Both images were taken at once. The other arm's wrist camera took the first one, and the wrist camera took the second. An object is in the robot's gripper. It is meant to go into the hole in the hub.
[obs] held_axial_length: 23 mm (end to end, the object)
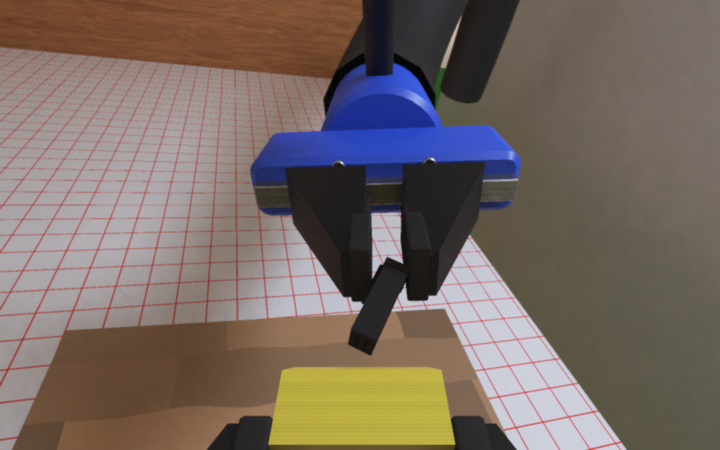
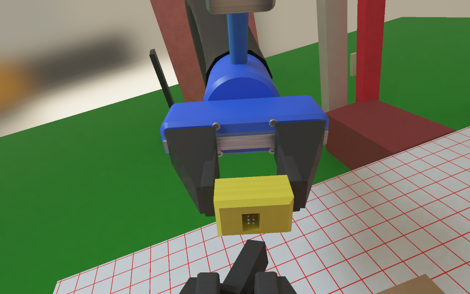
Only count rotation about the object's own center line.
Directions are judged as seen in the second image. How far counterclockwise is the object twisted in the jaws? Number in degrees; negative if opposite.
10
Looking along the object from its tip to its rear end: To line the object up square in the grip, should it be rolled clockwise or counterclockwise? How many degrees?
10° counterclockwise
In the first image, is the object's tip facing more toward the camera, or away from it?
toward
